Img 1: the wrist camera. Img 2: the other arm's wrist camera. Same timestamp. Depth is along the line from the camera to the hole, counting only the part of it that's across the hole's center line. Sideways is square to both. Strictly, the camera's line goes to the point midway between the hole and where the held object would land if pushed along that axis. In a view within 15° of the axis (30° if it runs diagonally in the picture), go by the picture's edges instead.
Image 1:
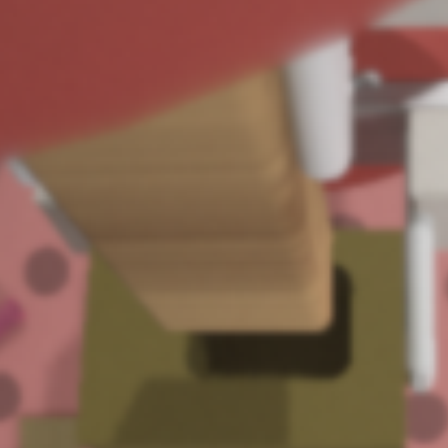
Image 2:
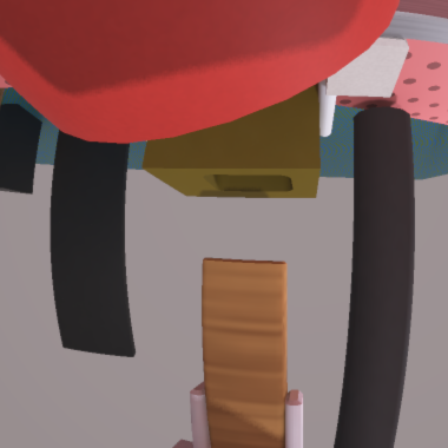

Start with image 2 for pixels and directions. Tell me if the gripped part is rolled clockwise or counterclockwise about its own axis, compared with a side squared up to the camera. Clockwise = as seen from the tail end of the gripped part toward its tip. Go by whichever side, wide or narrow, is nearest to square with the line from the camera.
counterclockwise
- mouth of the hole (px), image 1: (268, 320)
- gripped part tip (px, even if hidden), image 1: (245, 275)
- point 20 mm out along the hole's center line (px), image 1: (247, 278)
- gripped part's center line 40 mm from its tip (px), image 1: (177, 137)
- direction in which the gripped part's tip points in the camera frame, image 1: [-0.01, 0.28, 0.96]
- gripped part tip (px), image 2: (246, 259)
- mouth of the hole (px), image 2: (249, 184)
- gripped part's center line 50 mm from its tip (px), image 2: (249, 421)
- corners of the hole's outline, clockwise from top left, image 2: (199, 174), (290, 175), (293, 191), (218, 190)
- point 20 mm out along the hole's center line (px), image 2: (246, 254)
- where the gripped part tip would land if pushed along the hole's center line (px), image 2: (249, 184)
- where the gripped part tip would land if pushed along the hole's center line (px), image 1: (268, 320)
